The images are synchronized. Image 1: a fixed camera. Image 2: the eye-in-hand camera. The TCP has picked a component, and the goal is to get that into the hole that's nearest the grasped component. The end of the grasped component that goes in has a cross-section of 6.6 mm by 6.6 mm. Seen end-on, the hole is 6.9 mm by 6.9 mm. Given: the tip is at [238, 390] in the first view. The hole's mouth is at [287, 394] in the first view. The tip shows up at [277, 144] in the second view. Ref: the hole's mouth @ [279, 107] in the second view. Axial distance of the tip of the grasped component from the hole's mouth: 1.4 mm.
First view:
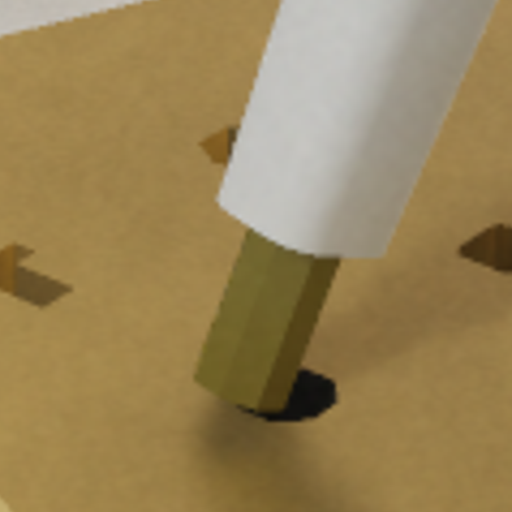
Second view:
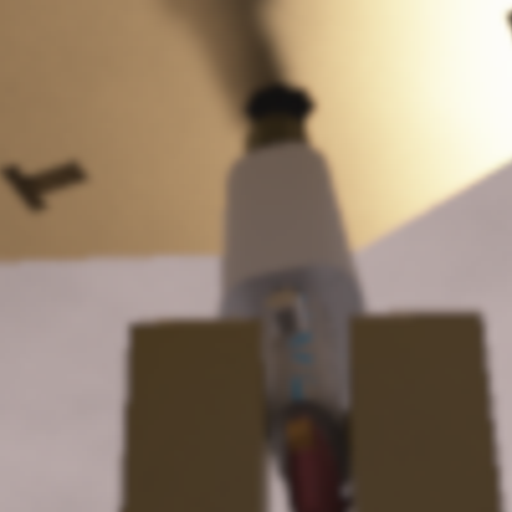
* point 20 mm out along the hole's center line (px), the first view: [289, 141]
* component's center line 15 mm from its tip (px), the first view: [314, 191]
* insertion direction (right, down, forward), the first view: [-0.05, 0.92, 0.39]
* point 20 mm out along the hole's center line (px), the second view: [295, 271]
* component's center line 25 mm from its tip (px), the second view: [290, 265]
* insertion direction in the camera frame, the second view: [-0.04, -0.84, 0.55]
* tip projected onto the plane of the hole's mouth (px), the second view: [276, 133]
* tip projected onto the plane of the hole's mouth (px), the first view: [238, 407]
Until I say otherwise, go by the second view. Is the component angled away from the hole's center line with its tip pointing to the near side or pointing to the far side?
far side
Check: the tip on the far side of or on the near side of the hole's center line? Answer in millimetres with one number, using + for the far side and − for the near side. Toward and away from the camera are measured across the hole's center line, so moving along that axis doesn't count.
3.7
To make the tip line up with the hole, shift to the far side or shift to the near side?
near side
